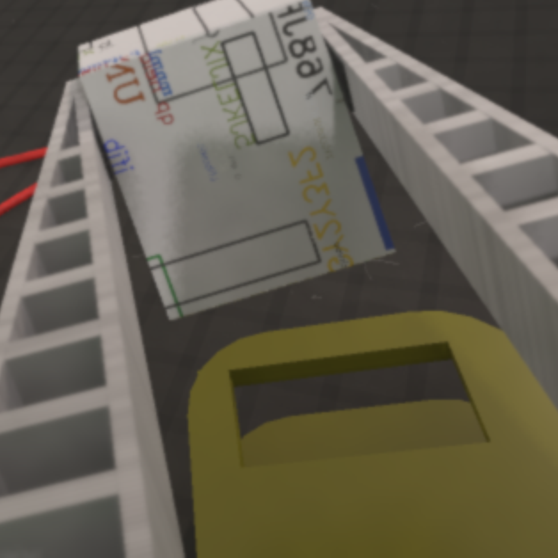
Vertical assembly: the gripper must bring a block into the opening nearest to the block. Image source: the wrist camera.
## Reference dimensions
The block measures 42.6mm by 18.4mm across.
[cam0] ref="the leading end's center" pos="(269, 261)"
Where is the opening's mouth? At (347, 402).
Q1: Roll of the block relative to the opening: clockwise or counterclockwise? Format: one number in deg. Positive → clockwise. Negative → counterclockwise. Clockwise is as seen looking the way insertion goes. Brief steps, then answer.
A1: Across its leading end, its midline runs from (167, 293) to (375, 229)
Matched to the opening, that would run from (166, 284) to (380, 237)
So it's rolled about 8° counterclockwise
=> -8
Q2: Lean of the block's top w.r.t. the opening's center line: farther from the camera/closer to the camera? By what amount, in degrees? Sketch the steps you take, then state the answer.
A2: If it were straight, the block would be seen about 48° from end-on
It's seen about 59° from end-on
Its top leans 59 - 48 = 11° farther from the camera, so its leading end points closer to the camera
=> Farther, 11°
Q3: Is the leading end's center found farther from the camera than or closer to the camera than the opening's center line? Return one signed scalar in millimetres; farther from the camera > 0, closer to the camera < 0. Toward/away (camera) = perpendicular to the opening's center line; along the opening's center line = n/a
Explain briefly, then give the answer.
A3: Leading end at (269, 261), opening at (347, 402)
Gap along the axis ≈ 44.6 mm
Pushed straight in, it lands at (318, 430)
Its miss has a component of 23.3 px closer to the camera
Scale that way ≈ 4.38 px/mm
Offset = 23.3 / 4.38 = 5.3 mm
=> -5.3
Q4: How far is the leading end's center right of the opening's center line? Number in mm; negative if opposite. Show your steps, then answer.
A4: Leading end at (269, 261), opening at (347, 402)
Gap along the axis ≈ 44.6 mm
Pushed straight in, it lands at (318, 430)
Its miss has a component of 35.8 px left
Scale that way ≈ 4.89 px/mm
Offset = 35.8 / 4.89 = 7.3 mm
=> -7.3
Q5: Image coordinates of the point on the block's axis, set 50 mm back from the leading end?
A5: (185, 24)
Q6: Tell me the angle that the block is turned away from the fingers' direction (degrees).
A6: 101°
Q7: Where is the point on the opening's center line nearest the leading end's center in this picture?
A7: (302, 235)
